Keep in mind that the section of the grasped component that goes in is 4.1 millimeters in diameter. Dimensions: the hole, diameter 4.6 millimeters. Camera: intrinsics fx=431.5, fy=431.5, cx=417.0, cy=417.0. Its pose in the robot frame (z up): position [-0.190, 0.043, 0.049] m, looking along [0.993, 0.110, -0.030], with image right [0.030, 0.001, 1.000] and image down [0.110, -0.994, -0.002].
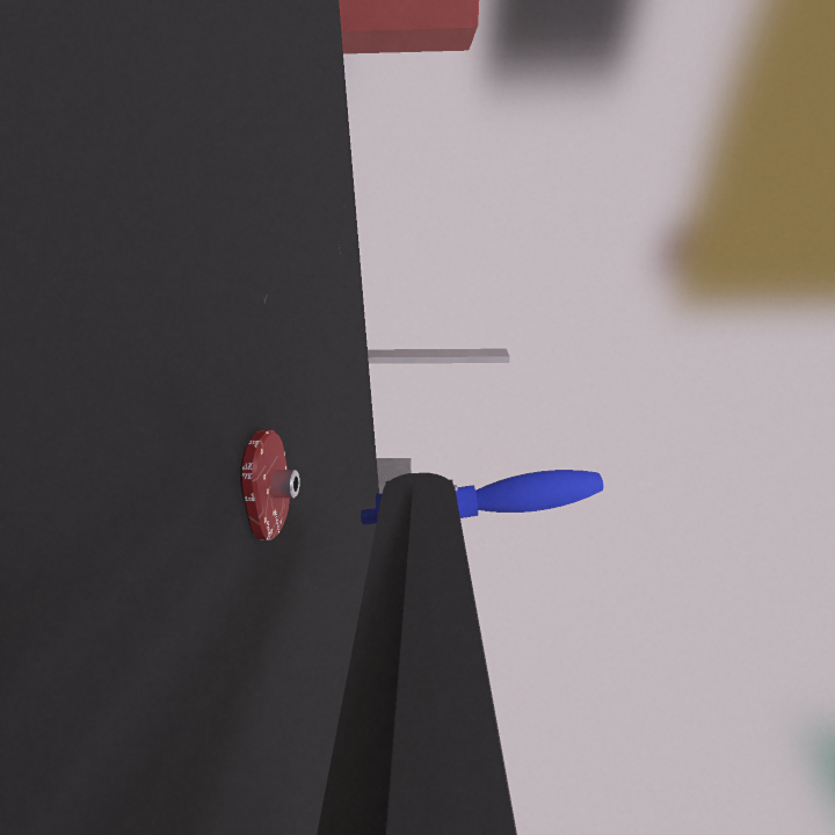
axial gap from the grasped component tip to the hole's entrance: 20 mm
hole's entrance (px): (295, 483)
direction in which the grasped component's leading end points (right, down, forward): [-0.99, 0.15, 0.00]

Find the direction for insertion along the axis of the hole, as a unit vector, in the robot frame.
[0.00, 0.00, -1.00]
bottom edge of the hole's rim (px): (295, 492)
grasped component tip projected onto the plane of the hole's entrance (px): (290, 517)

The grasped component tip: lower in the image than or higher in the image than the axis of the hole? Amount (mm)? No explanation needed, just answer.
lower, 9 mm

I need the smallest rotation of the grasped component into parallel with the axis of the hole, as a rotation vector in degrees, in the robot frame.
[9, -1, 0]
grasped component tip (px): (361, 517)
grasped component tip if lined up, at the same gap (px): (364, 484)
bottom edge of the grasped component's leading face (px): (362, 524)

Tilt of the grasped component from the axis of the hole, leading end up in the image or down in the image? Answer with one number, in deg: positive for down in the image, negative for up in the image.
8.7

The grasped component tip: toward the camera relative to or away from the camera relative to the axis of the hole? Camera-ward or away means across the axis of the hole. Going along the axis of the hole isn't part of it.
toward

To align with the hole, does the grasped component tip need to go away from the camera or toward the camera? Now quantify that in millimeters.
away, 3 mm
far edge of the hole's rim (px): (298, 484)
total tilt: 8.7 deg
